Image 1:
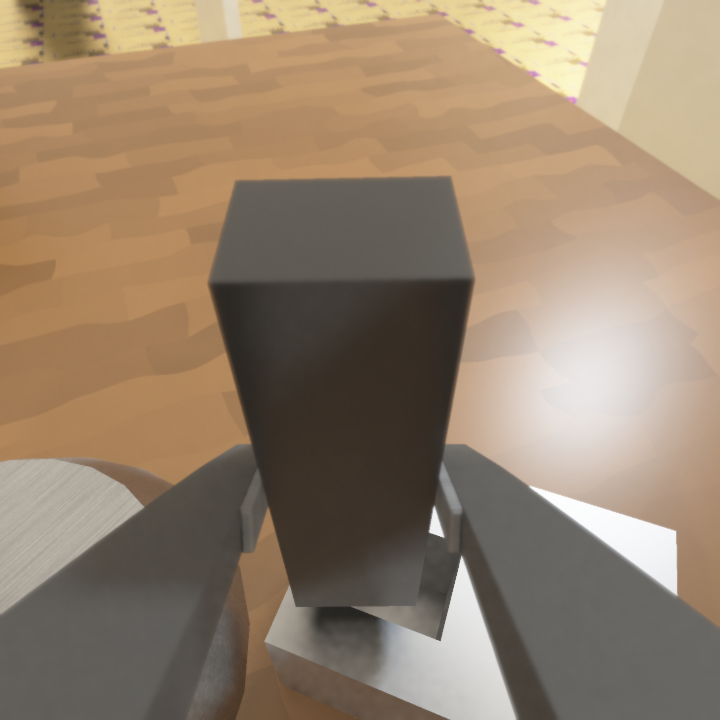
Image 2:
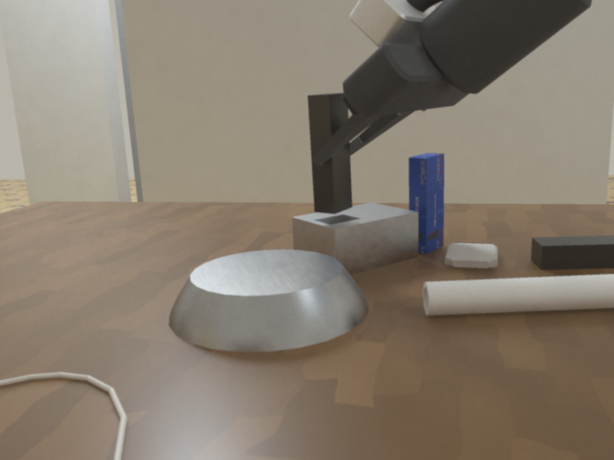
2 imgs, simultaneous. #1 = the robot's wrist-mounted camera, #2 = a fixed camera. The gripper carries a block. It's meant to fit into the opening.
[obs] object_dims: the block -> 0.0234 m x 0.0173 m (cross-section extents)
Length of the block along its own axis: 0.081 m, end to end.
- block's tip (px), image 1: [355, 562]
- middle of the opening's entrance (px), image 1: [391, 567]
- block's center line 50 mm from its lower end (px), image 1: [349, 415]
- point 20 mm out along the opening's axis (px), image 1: [396, 526]
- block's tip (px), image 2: [333, 209]
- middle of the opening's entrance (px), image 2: [337, 219]
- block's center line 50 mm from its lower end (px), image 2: [330, 139]
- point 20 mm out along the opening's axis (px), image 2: [336, 192]
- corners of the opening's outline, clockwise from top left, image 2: [313, 220], [343, 214], [361, 218], [330, 224]
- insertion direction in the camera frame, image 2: [0.05, 0.97, 0.23]
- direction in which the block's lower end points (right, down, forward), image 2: [0.06, 0.97, 0.25]
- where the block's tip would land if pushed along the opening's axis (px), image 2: [334, 221]
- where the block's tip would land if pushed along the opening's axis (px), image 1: [355, 579]
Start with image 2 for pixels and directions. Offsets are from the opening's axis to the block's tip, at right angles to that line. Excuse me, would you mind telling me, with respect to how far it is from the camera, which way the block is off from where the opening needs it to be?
Too near the camera
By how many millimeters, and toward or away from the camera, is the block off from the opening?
8.0 mm toward the camera.
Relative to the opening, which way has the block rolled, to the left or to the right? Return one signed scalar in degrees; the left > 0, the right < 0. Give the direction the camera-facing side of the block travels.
-21
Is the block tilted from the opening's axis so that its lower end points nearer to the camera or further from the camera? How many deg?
further, 1°
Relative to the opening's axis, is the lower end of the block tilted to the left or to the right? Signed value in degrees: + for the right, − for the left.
1
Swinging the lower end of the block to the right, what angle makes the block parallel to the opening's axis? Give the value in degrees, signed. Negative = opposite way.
-1
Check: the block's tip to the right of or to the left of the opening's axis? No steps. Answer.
left
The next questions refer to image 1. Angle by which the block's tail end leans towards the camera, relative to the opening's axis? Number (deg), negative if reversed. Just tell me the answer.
0
